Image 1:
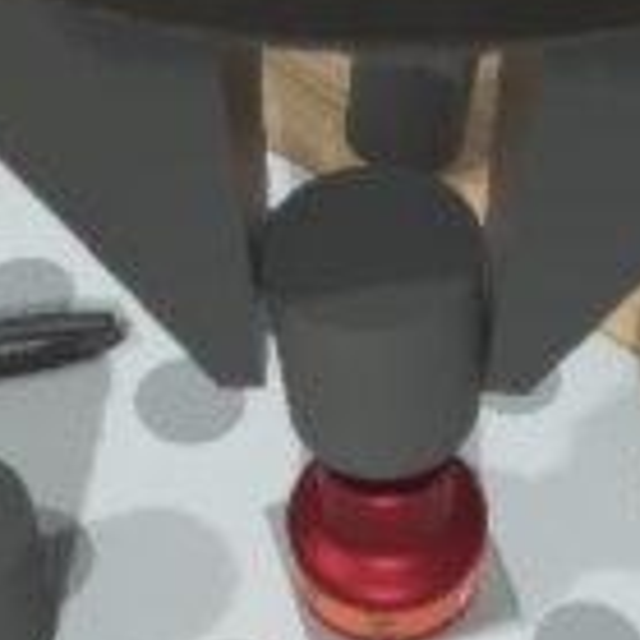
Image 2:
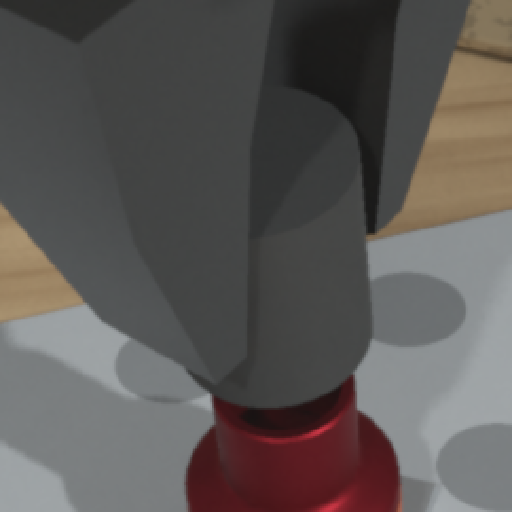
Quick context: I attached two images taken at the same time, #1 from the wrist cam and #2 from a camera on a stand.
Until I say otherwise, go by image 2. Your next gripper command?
It's lined up and straight, so guide it straight on.
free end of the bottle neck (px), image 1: [385, 441]
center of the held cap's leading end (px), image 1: [384, 397]
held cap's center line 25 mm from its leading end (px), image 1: [373, 271]
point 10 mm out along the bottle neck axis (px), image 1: [384, 399]
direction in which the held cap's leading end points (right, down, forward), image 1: [0.07, 0.44, 0.89]
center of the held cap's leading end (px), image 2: [274, 332]
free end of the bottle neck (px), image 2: [282, 385]
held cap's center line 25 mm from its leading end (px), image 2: [254, 190]
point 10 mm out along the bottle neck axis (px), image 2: [277, 332]
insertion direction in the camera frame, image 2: [0.07, 0.60, 0.80]
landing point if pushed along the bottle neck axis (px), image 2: [279, 383]
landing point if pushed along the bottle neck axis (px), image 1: [385, 438]
